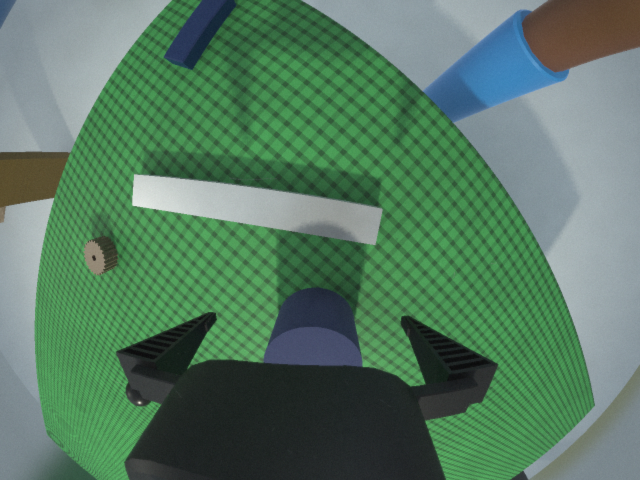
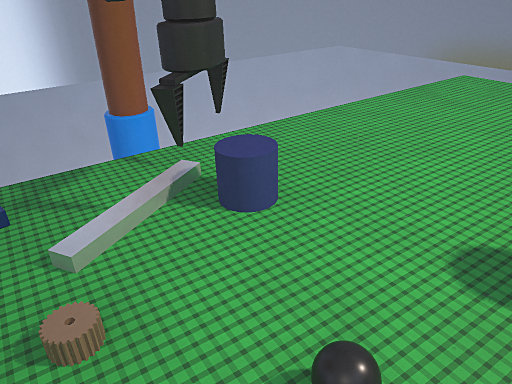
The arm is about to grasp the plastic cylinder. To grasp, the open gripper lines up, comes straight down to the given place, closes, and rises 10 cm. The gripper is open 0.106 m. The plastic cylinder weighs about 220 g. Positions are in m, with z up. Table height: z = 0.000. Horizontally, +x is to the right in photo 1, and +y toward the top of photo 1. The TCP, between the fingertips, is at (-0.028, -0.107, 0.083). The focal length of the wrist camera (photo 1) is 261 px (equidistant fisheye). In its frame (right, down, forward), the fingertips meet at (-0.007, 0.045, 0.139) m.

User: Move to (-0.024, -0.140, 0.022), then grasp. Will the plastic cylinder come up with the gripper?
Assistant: Yes

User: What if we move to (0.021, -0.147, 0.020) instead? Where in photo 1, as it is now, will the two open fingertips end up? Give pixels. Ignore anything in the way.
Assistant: (307, 322) and (429, 319)

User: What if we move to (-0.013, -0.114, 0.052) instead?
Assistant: (253, 303) and (407, 303)

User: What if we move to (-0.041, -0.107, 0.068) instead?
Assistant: (205, 303) and (372, 308)

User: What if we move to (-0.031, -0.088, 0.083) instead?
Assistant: (207, 284) and (398, 287)

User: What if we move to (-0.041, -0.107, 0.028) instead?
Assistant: (227, 281) and (364, 283)

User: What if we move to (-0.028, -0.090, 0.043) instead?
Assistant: (234, 266) and (387, 268)

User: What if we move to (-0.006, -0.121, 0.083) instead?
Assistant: (253, 339) and (430, 337)

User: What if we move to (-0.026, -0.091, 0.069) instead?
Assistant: (223, 281) and (400, 283)
